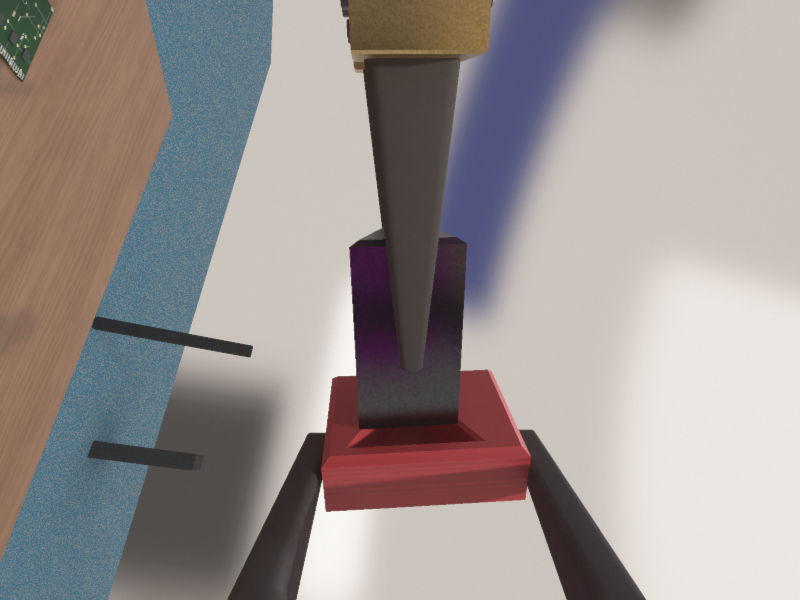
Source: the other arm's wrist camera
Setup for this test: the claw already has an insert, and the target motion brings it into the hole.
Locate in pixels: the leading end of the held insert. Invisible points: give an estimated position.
[406, 412]
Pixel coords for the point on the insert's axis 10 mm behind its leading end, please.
[406, 381]
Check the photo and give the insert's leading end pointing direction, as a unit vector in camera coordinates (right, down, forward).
[0.01, 0.92, 0.40]
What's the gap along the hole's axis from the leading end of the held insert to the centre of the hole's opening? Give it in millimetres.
0.2 mm
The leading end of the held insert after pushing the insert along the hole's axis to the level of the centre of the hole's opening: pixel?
[406, 413]
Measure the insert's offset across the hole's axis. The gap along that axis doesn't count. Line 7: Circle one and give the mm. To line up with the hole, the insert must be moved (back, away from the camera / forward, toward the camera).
Forward, toward the camera, 2.5 mm
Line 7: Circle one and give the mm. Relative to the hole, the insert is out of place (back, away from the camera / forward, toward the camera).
Back, away from the camera, 2.5 mm
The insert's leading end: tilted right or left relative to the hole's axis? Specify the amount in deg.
0°
